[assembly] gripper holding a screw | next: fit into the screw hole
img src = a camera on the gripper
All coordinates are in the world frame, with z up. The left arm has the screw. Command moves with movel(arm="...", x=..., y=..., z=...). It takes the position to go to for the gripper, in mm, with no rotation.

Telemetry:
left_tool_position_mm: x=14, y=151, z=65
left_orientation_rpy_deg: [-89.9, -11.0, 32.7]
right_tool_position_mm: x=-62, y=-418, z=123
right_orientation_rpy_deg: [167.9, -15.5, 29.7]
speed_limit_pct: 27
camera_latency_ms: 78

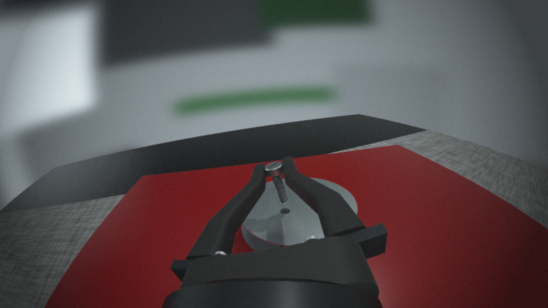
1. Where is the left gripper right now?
x=14, y=151, z=65
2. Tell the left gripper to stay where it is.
movel(arm="left", x=14, y=151, z=65)
